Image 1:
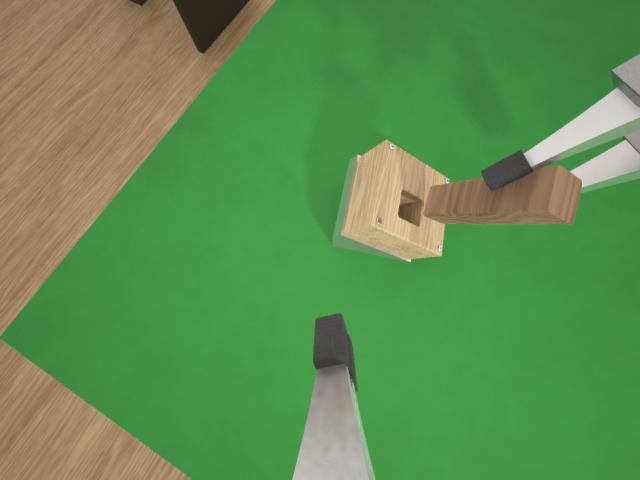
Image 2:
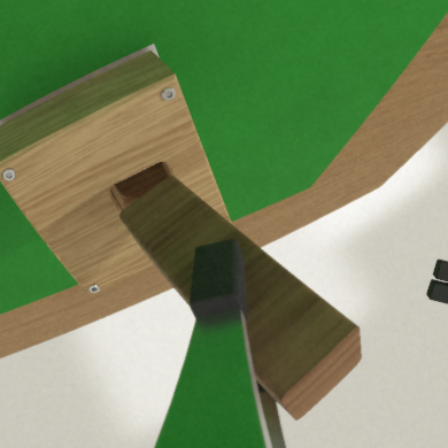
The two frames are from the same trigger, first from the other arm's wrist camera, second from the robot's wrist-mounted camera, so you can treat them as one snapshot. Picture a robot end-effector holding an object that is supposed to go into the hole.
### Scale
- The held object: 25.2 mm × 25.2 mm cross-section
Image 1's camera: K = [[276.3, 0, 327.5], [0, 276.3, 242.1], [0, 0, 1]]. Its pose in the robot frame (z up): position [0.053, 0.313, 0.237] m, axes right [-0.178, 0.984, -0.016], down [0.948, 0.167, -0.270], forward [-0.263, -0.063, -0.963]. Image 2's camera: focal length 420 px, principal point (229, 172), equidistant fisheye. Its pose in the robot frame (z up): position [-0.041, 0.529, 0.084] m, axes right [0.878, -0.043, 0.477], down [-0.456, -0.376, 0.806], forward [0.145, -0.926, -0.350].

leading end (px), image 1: (438, 205)
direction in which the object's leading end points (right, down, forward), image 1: [-0.41, -0.07, 0.91]
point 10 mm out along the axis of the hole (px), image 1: (420, 205)
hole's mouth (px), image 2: (148, 197)
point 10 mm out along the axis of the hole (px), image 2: (154, 210)
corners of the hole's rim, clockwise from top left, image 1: (402, 188), (423, 199), (420, 226), (398, 216)
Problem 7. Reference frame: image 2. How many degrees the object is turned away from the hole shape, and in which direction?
3° counterclockwise
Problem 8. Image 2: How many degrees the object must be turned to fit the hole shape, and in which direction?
3° clockwise
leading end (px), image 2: (159, 216)
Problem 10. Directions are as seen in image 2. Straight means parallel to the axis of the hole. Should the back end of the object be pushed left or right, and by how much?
Left, 12°
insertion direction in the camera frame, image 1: [-0.50, 0.13, 0.86]
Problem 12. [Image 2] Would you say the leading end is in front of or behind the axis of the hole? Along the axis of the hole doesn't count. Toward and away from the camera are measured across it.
in front
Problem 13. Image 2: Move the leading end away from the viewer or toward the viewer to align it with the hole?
away
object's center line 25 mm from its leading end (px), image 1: (464, 203)
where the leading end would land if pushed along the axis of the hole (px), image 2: (145, 185)
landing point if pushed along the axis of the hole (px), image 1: (416, 211)
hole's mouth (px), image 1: (411, 207)
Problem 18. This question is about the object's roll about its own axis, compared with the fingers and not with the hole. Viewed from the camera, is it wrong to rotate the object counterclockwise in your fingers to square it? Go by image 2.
Yes
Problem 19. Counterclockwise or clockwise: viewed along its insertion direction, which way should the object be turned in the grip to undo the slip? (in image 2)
It should be turned clockwise in the grip.
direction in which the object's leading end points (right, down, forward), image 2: [-0.59, -0.40, 0.70]
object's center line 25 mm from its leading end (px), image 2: (194, 252)
